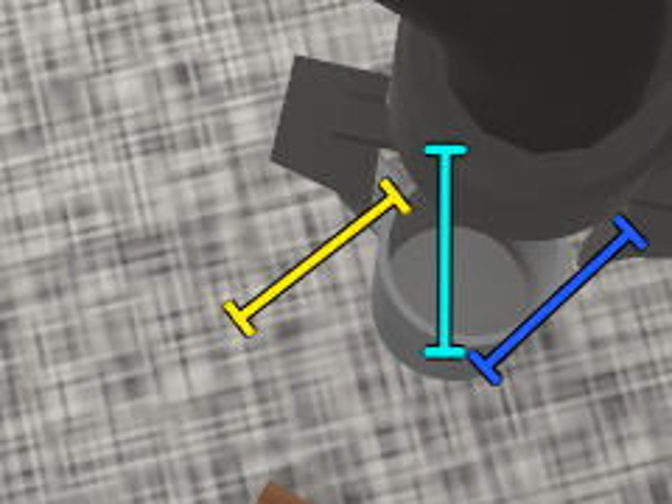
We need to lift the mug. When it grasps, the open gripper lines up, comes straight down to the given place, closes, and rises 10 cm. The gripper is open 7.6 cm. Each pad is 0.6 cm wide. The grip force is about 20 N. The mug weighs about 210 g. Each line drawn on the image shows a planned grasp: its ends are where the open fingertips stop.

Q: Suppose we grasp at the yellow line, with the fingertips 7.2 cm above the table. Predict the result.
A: A finger hits the mug on the way in.
